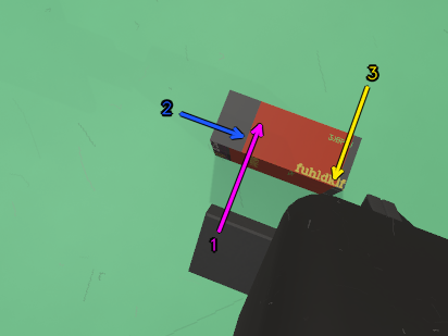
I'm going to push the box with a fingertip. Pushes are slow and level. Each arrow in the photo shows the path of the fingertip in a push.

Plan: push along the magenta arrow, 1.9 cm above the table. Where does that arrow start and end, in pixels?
From [219, 231] to [260, 125]

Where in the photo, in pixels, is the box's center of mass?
[282, 147]

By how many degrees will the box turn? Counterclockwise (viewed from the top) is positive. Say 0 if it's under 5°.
-31
